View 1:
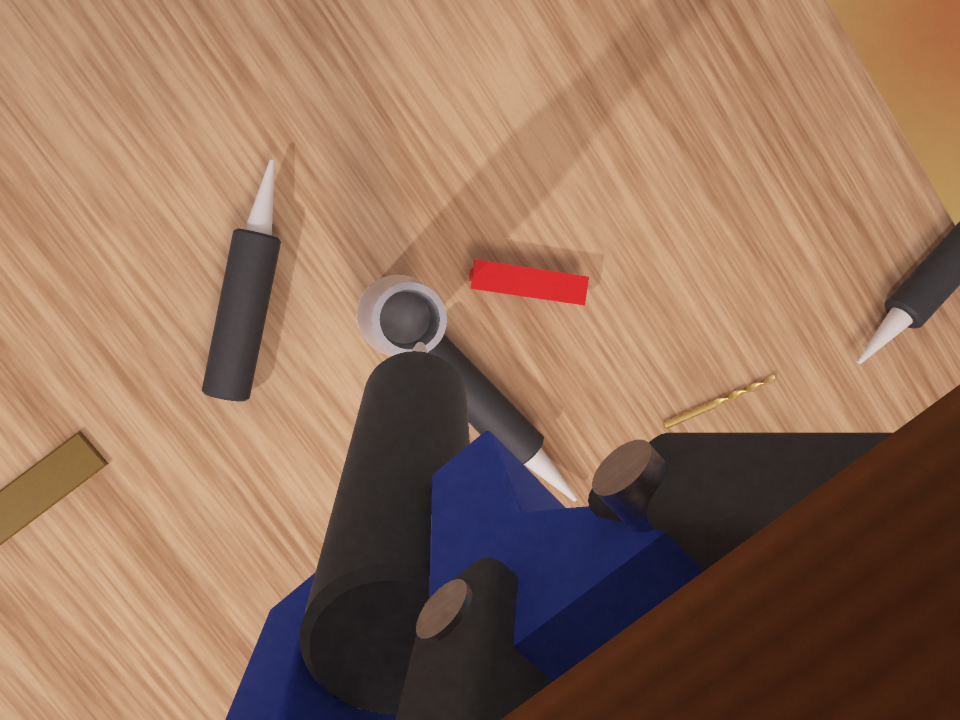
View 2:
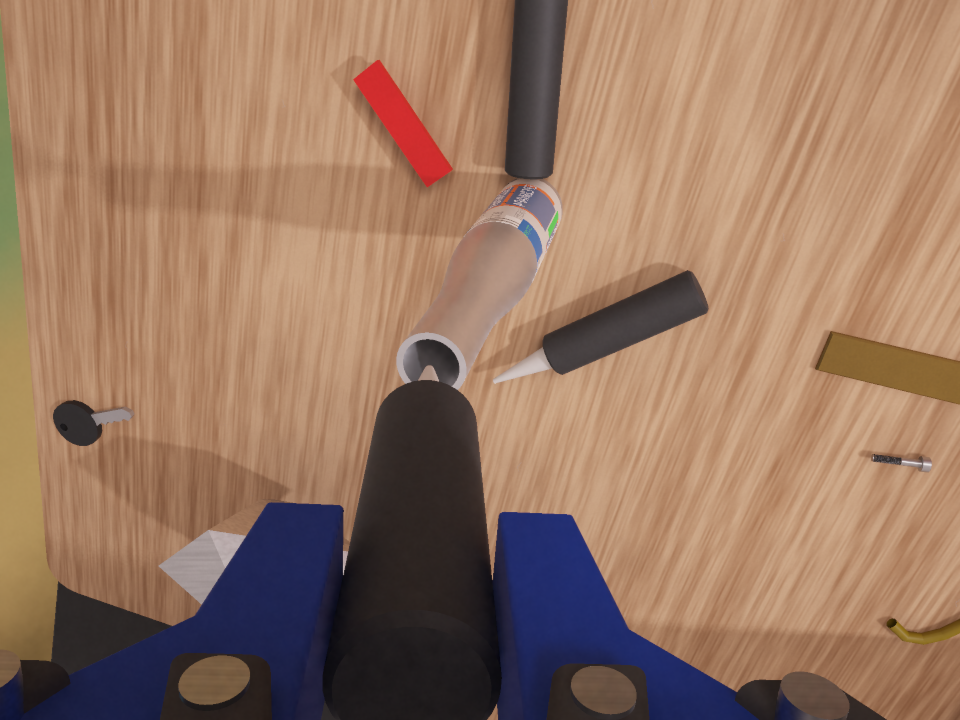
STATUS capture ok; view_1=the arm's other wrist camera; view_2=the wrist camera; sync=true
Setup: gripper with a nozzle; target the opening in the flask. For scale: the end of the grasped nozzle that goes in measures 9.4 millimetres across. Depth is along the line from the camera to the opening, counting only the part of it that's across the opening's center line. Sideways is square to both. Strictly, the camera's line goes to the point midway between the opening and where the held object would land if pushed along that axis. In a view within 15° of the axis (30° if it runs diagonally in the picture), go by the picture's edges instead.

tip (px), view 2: x=429, y=369
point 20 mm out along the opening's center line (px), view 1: x=415, y=321
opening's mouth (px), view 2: x=431, y=365
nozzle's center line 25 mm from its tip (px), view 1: x=415, y=395
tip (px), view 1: x=420, y=346
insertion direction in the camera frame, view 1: [-0.14, -0.07, 0.99]
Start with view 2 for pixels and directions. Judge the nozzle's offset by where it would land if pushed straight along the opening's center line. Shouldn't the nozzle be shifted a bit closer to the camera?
No
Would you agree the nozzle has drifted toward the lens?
Yes
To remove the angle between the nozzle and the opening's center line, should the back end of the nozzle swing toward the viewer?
no
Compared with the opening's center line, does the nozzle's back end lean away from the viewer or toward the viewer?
toward
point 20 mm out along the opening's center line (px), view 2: x=401, y=413
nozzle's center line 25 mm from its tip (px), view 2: x=426, y=423
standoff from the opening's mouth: 10.2 mm
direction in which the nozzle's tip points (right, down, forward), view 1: [-0.04, -0.33, 0.94]
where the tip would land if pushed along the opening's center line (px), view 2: x=443, y=347
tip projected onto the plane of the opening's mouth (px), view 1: x=416, y=343
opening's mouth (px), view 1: x=409, y=319
